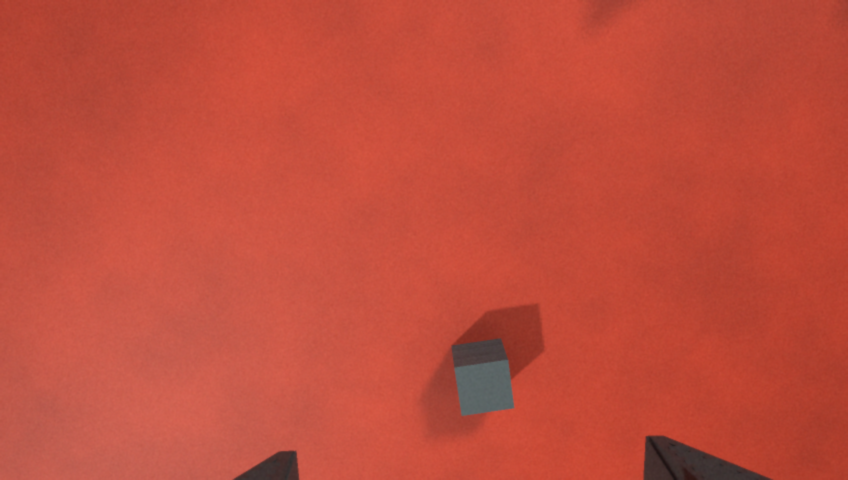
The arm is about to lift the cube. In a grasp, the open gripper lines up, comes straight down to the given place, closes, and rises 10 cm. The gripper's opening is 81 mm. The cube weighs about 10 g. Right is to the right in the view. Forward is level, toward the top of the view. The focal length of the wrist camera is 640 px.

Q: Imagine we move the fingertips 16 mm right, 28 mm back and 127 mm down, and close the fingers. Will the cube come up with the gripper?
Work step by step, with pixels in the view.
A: Open fingertips: (388, 356) and (573, 348)
Their height above the table: 6 mm
Way in: clear.
The fingers overlap it by 16 mm from their tips.
Width at the pads: 23 mm
Once gripped, the pads press on it head-on.
Weight: about 10 g
Center of mass: (481, 376), 8 mm horizontally from the middle of where it's gripped
The pads can hold that.
Answer: Yes

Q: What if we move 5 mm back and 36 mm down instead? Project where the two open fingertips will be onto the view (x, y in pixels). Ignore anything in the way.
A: (321, 415) and (599, 404)

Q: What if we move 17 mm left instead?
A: (224, 478) and (570, 463)

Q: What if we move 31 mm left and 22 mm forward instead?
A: (155, 391) and (514, 376)
